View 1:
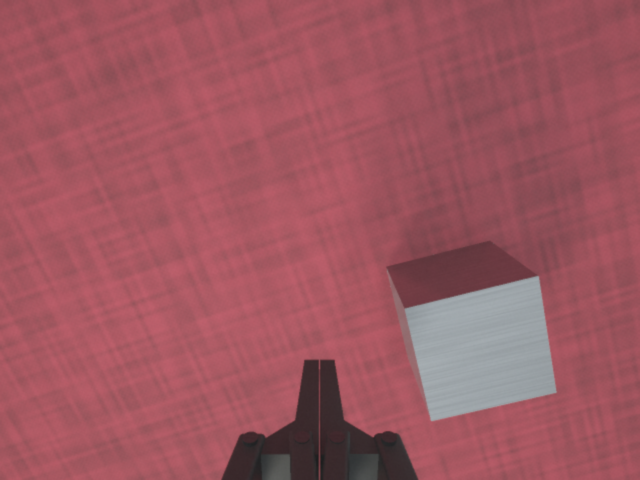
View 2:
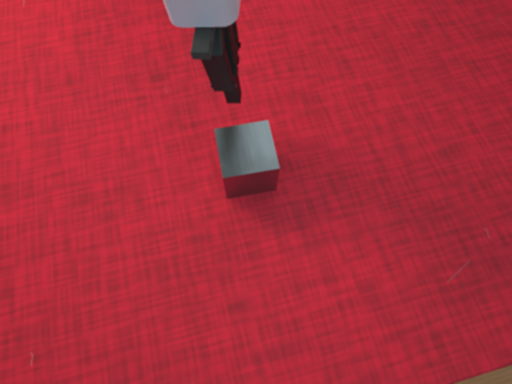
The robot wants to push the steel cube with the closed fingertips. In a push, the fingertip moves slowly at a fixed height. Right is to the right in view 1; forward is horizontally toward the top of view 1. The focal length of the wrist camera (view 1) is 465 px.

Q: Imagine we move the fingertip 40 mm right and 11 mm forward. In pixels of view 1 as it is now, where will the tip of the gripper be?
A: (426, 347)

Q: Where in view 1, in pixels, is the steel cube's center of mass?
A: (462, 323)

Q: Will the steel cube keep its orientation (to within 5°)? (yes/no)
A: yes

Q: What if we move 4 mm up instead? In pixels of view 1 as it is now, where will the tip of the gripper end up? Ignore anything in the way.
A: (320, 378)

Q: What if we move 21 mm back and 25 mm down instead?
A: (319, 385)
